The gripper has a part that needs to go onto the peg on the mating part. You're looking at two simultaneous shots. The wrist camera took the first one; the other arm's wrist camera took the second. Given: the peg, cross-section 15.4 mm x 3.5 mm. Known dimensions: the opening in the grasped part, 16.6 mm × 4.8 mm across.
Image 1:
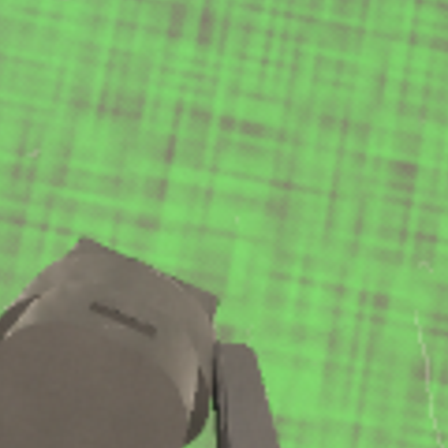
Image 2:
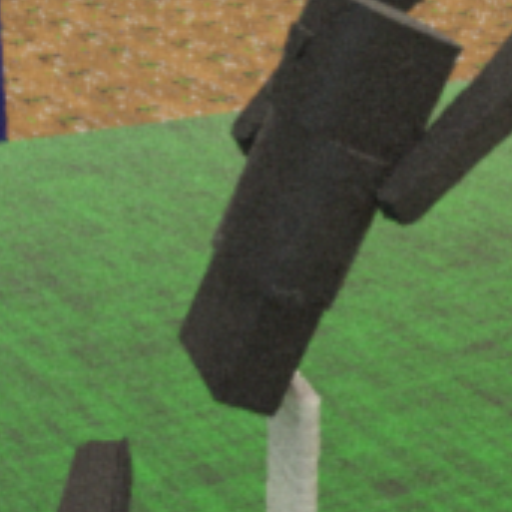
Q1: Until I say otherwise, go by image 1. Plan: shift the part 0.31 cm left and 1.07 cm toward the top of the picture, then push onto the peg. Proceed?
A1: No. That move goes the wrong way. Swing the part's rear end 11 degrees right and 21 degrees toward the top of the picture, pivoting on its leading end. Shift the part 0.31 cm left and 1.07 cm toward the bottom of the picture. Then slide it straight on.
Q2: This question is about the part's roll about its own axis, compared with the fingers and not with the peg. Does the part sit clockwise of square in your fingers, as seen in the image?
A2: Yes
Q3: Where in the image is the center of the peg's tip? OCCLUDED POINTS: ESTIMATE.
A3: (114, 371)
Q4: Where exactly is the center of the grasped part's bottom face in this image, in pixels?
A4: (137, 295)
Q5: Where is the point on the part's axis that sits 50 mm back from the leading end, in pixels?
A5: (82, 409)
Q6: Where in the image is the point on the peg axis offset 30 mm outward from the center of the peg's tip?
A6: (131, 355)
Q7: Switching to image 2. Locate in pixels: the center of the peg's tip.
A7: (293, 376)
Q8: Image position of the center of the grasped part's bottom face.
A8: (224, 376)
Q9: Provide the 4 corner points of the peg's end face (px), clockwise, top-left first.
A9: (273, 359), (284, 358), (315, 395), (303, 397)
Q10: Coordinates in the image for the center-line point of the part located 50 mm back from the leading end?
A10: (370, 54)
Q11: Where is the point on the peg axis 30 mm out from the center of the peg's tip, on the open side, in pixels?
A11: (297, 181)
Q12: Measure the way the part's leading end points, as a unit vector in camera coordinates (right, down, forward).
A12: [-0.41, 0.87, 0.27]
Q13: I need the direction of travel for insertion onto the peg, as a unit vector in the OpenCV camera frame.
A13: [-0.03, 0.92, 0.40]
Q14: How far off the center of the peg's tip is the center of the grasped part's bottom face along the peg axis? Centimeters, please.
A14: 0.23 cm
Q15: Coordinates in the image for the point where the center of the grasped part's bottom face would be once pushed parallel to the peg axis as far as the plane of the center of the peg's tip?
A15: (224, 390)
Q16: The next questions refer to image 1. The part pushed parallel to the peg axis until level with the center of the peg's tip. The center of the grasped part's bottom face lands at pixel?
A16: (135, 297)
